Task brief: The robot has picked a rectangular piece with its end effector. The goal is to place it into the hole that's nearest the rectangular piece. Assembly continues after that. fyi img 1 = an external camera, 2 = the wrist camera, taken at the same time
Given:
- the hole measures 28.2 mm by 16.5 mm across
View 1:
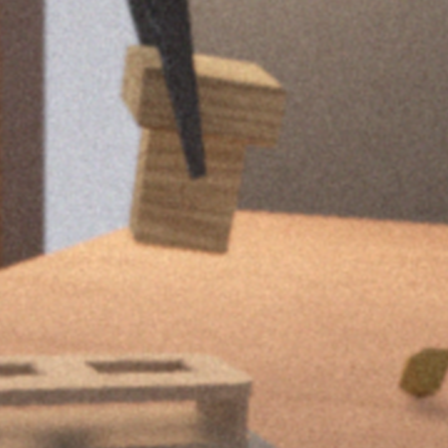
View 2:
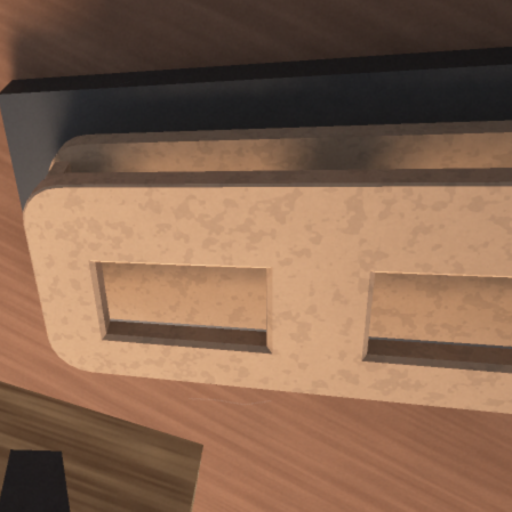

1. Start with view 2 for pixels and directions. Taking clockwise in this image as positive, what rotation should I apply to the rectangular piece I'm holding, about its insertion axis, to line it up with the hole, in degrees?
-9°

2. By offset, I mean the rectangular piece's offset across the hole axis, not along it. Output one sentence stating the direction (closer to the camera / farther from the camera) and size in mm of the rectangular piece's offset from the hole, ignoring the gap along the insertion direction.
The rectangular piece is 3.6 mm closer to the camera.

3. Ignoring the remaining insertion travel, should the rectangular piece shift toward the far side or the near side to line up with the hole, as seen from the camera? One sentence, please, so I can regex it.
It should shift toward the far side.

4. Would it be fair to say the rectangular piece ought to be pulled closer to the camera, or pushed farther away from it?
pushed

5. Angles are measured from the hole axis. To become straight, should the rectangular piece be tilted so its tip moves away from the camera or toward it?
It should be tilted so its tip moves toward the camera.

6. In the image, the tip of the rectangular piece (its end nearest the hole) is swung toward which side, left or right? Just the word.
right

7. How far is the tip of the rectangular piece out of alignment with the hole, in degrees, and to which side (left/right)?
6 degrees, right

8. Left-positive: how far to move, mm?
-7.7 mm

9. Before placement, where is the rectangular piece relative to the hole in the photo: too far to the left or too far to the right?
It's too far to the left.
